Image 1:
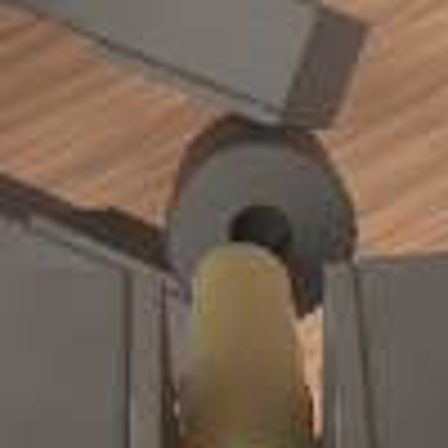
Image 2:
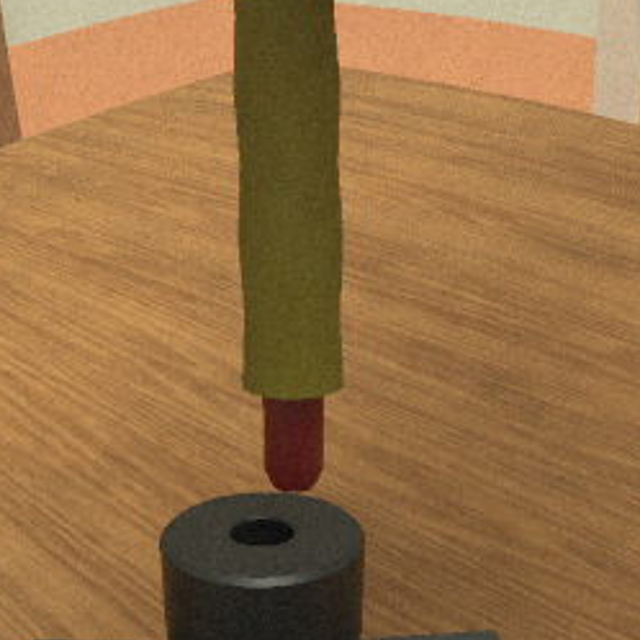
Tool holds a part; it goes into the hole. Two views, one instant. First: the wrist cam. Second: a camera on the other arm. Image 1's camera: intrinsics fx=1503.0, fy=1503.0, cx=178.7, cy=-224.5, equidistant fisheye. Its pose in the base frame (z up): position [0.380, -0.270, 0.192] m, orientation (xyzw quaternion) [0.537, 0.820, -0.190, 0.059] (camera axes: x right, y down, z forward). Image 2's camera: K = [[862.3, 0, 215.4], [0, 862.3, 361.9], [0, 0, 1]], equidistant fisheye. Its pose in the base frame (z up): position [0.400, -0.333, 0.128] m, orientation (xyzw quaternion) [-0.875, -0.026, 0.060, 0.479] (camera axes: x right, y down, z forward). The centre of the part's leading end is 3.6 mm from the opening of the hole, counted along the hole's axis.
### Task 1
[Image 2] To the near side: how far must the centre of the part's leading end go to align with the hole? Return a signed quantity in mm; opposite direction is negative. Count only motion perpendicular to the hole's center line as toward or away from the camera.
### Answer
-0.8

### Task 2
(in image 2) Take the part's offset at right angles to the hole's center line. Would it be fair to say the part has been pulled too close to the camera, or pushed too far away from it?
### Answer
pulled
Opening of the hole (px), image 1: (261, 236)
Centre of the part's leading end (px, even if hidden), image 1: (239, 269)
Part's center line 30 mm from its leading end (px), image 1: (246, 395)
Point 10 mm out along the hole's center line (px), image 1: (264, 264)
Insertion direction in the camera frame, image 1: [0.03, 0.12, 0.99]
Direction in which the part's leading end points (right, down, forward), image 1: [0.03, 0.12, 0.99]
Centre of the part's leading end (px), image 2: (293, 484)
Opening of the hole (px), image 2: (262, 530)
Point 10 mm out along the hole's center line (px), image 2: (258, 385)
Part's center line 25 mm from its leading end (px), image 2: (286, 76)
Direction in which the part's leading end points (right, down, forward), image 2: [0.03, 0.97, 0.25]
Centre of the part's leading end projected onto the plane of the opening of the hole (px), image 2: (294, 535)
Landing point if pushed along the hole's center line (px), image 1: (239, 258)

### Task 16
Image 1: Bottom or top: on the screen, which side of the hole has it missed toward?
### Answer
bottom

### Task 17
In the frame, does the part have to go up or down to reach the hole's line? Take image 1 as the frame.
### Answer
It has to go up in the frame.
